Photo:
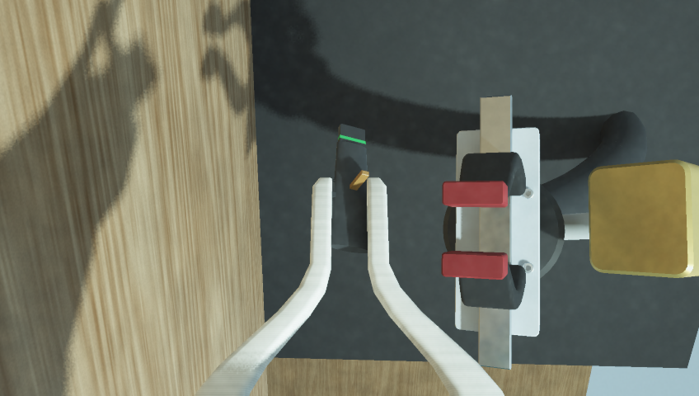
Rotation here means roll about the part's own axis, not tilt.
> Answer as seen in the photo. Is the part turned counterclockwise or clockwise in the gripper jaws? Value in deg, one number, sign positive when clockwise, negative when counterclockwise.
+22

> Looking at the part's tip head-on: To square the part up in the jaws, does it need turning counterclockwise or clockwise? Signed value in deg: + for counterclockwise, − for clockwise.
-22

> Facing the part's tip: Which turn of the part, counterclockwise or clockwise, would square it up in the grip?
Clockwise

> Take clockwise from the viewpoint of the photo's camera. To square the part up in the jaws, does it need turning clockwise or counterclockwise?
Counterclockwise
